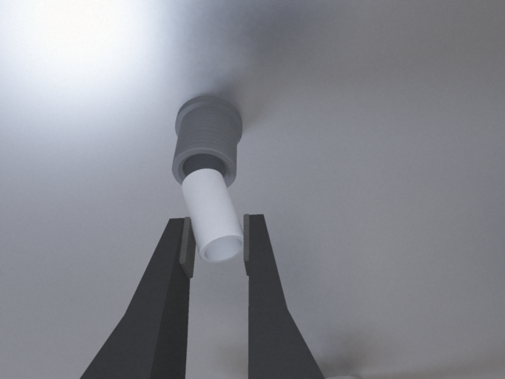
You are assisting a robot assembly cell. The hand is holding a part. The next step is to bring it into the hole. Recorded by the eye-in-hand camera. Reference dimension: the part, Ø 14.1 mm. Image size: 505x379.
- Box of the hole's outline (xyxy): [182, 156, 226, 187]
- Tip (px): (202, 184)
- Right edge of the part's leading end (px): (223, 182)
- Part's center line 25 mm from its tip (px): (222, 245)
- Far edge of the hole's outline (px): (202, 187)
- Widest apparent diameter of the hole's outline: 44 px
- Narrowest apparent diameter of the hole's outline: 31 px
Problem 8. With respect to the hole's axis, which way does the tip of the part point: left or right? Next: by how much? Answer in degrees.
Left, 17°
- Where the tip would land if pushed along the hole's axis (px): (204, 171)
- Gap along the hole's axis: 6 mm
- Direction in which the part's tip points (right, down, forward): [-0.31, -0.71, 0.63]
